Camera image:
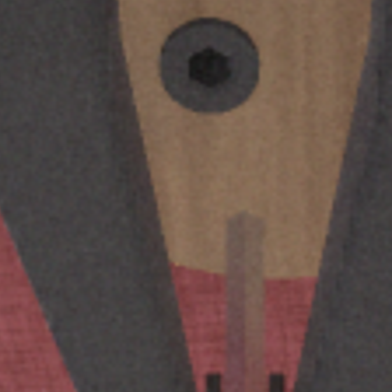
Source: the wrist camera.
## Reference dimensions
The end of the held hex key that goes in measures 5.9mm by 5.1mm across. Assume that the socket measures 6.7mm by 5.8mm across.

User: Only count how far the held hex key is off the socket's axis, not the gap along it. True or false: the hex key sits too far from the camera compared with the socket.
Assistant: True

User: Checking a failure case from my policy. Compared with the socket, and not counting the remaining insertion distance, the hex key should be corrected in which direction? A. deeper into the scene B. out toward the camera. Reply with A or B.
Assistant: B

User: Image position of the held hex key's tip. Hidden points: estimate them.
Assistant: (245, 225)

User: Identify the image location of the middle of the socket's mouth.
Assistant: (209, 71)

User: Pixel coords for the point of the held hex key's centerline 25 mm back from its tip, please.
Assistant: (245, 360)

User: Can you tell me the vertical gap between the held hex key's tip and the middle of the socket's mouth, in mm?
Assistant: 22.1 mm

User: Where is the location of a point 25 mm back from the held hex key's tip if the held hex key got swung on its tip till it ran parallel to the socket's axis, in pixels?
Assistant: (245, 360)

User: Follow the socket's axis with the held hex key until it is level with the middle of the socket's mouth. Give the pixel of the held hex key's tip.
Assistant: (245, 120)

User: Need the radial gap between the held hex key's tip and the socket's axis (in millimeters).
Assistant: 9.5 mm
